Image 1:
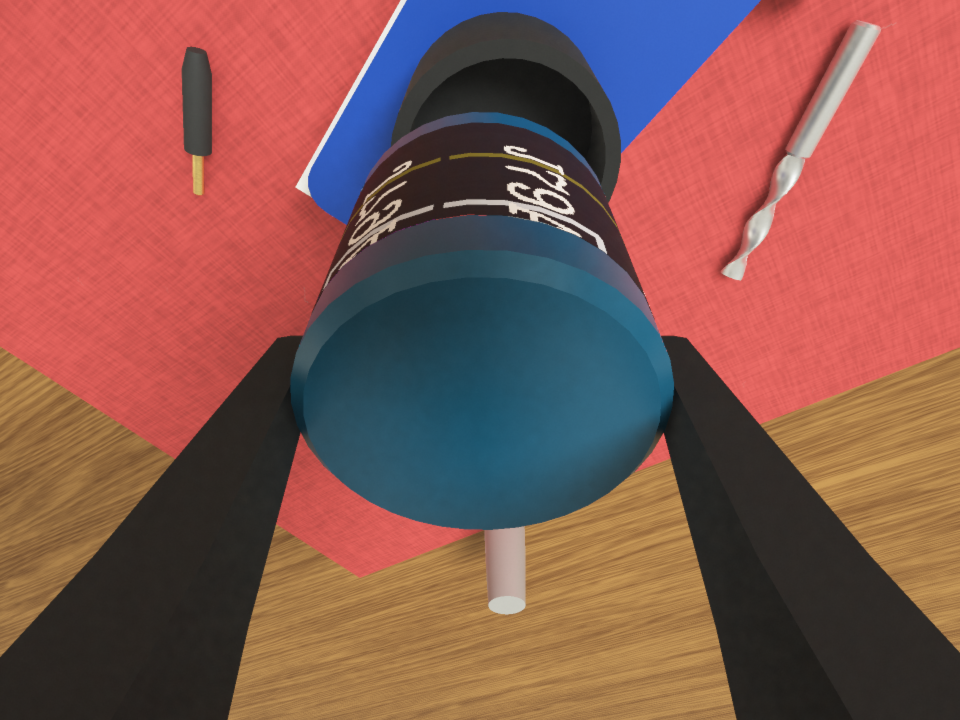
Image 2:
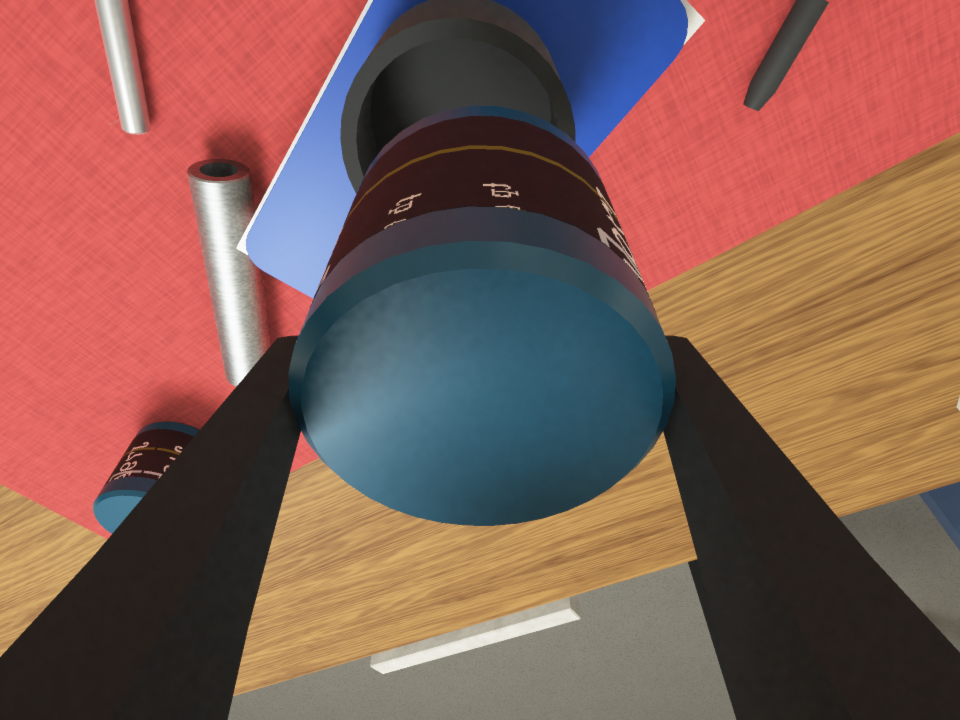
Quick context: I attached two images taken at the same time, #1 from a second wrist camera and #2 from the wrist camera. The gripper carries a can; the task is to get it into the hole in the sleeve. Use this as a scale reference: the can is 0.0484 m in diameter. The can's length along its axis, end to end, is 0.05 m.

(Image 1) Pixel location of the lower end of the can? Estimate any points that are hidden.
(482, 239)
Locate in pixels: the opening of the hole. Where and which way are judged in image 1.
(505, 168)
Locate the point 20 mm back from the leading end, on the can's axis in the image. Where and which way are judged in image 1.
(482, 297)
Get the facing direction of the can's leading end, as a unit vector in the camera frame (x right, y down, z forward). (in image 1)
[0.00, -0.64, 0.77]
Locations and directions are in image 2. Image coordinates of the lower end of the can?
(482, 235)
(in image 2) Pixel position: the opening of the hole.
(458, 152)
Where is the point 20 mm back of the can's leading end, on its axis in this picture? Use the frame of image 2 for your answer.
(482, 291)
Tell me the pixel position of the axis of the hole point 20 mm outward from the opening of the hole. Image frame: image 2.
(455, 185)
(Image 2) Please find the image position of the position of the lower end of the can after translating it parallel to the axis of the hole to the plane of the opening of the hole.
(481, 158)
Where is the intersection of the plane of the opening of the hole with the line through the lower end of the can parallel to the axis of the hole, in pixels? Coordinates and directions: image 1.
(482, 162)
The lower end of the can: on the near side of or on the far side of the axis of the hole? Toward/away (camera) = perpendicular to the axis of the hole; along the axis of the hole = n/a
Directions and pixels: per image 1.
near side
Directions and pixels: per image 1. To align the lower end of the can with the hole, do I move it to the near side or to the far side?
far side
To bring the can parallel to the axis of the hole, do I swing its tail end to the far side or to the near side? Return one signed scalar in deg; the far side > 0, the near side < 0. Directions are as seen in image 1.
0
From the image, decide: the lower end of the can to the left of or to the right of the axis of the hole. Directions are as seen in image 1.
left
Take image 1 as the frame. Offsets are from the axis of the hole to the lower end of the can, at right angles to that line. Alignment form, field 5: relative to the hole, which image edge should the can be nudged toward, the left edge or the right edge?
Right edge
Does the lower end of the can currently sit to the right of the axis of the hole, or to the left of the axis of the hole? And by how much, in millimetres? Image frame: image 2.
right, 5.7 mm
